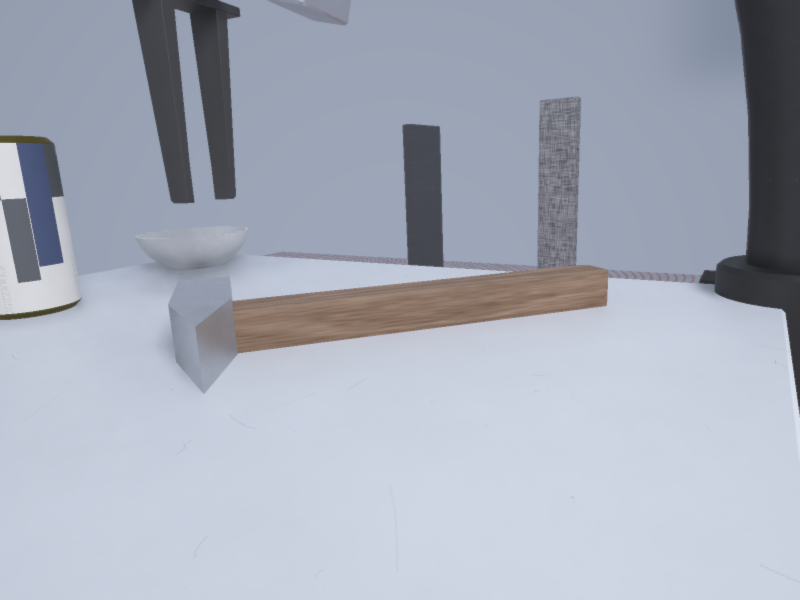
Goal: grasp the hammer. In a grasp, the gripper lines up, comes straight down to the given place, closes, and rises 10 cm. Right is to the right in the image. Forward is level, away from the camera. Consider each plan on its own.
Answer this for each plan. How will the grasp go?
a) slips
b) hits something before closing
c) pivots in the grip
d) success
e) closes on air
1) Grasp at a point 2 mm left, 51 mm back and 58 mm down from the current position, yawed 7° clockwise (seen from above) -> a
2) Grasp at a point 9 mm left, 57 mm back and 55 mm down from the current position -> a
